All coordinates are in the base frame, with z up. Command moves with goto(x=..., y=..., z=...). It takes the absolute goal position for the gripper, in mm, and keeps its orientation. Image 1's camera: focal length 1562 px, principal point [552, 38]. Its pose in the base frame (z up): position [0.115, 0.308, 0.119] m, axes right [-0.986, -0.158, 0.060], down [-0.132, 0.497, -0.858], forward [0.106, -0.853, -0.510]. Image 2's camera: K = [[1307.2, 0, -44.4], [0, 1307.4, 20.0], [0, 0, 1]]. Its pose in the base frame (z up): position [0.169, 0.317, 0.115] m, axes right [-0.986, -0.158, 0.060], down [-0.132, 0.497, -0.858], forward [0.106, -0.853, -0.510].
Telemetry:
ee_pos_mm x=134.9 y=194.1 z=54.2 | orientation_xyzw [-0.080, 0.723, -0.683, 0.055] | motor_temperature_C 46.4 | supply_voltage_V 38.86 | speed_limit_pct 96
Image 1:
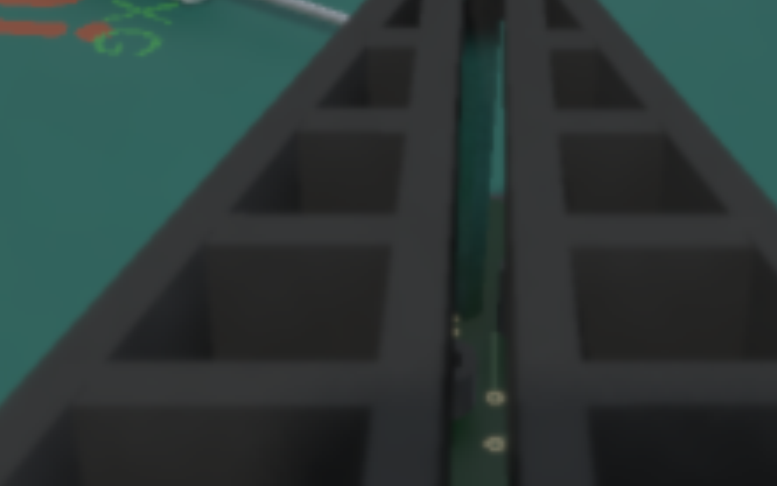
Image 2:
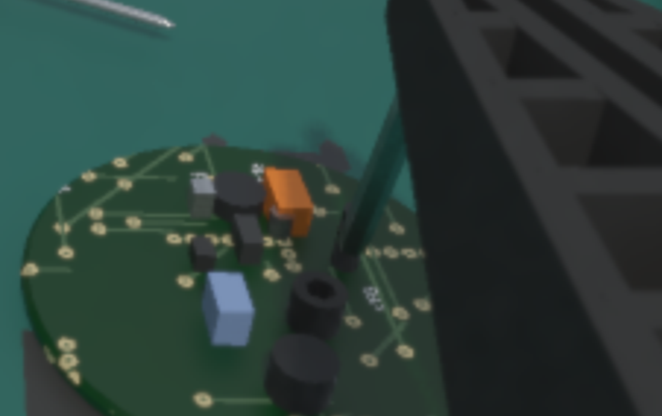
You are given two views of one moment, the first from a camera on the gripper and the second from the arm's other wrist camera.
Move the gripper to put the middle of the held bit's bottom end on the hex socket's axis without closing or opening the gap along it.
goto(x=136.9, y=193.6, z=54.2)
